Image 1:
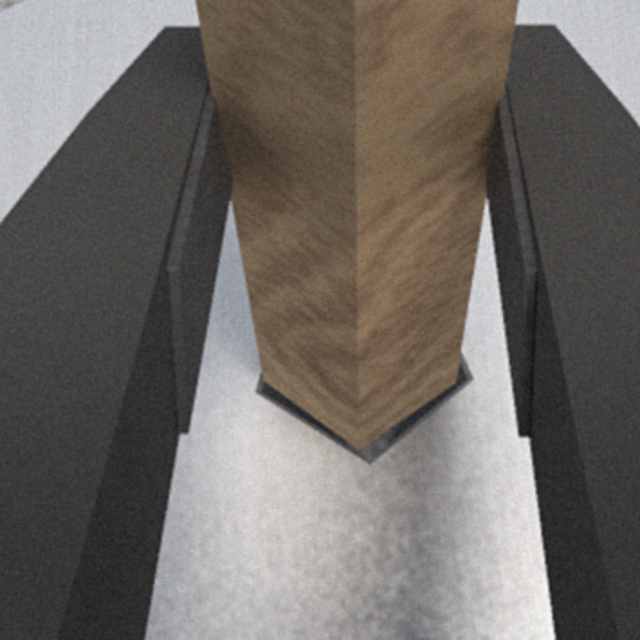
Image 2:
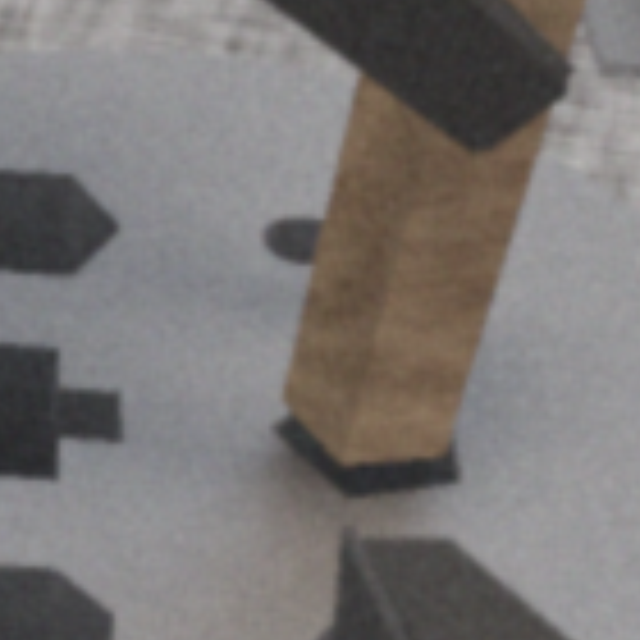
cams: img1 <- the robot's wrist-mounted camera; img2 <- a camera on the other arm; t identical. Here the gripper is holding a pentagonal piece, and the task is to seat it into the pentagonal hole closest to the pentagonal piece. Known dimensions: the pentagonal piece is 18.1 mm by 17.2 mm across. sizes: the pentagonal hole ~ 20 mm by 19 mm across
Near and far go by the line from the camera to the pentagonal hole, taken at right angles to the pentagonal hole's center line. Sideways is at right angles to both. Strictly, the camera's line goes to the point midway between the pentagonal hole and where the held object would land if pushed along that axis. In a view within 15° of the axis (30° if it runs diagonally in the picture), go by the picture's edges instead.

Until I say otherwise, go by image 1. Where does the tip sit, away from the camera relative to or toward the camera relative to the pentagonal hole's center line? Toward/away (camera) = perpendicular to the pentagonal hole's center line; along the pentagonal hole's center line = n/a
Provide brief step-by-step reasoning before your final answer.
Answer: Image 1: tip at (359, 355), pentagonal hole at (361, 351)
Image 2: tip at (367, 420), pentagonal hole at (373, 436)
Let g be the gap along the axis, d the offset away from image 1's camera, and s the offset to the right in image 1
s ≈ -0.2 mm
In image 1 it looks -0.3 mm out along the axis: 0.32 g + 0.95 d = -0.3
In image 2 it looks 1.5 mm out along the axis: 0.77 g + 0.12 d - 0.62 s = 1.5
Solving: g = 1.9 mm, d = -1.0 mm
Final answer: toward
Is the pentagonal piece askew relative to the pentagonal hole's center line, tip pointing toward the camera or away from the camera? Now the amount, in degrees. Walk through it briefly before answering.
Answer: If it were straight, the pentagonal piece would be seen about 18° from end-on
It's seen about 18° from end-on
Its back end leans 18 - 18 = 0°
Final answer: 0°
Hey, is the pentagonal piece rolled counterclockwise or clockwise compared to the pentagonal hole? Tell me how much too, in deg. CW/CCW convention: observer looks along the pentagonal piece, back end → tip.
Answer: clockwise, 4°
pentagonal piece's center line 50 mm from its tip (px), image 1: (357, 120)
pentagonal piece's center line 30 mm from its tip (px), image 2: (431, 189)
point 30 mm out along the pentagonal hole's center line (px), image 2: (436, 208)
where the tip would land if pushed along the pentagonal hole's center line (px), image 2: (363, 433)
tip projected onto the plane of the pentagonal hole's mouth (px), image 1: (359, 361)
